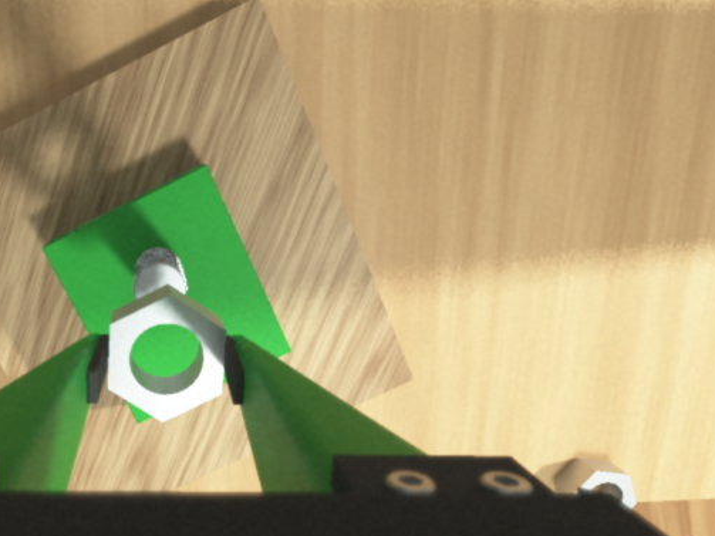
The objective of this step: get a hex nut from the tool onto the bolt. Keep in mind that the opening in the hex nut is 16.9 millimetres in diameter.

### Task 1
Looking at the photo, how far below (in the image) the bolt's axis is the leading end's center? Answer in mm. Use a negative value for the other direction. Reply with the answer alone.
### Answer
6.0
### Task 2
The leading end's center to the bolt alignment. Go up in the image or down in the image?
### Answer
up
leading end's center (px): (164, 343)
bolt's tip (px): (159, 290)
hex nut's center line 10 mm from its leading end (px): (166, 355)
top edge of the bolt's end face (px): (159, 265)
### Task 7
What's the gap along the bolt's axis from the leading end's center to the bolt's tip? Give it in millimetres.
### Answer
Can't tell exactly when looking along the axis: probably 28 to 49 mm. A side view would help.
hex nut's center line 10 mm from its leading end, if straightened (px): (164, 355)
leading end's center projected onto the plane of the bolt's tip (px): (161, 310)
